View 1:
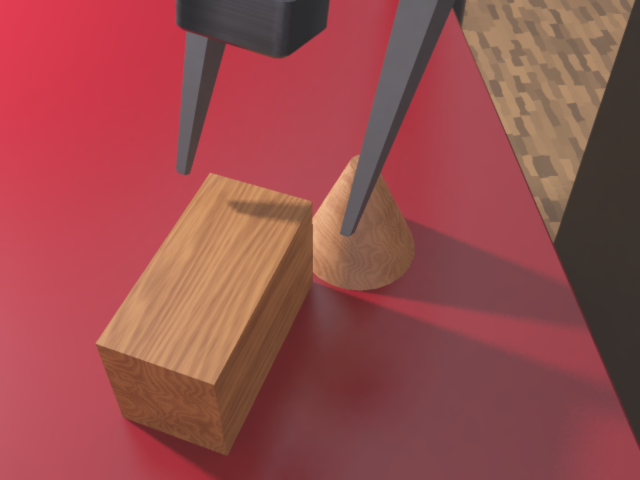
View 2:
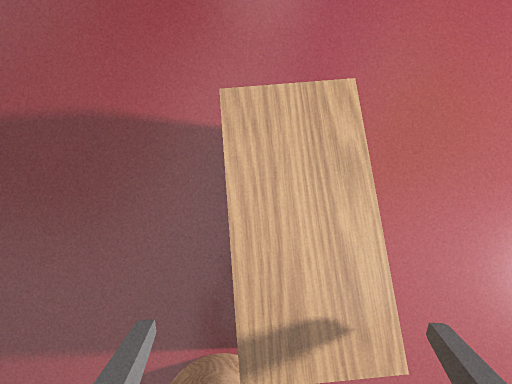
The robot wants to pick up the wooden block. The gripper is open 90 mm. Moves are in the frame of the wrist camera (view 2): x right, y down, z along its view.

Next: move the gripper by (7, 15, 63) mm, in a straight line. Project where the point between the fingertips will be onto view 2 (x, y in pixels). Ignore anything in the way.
(292, 305)

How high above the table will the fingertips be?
17 mm

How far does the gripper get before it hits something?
All the way

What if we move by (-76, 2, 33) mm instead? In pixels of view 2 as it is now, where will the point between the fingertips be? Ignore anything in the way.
(107, 301)

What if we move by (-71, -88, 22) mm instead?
(107, 83)

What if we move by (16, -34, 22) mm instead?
(324, 219)
